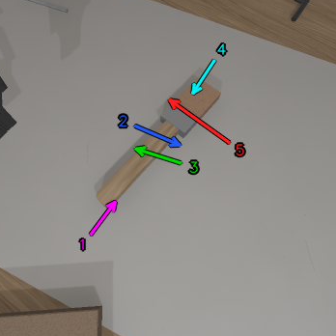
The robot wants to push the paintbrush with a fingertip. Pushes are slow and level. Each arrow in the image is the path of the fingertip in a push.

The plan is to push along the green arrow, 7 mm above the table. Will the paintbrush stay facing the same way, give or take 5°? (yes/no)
no

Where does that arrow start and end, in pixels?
From (180, 162) to (136, 149)
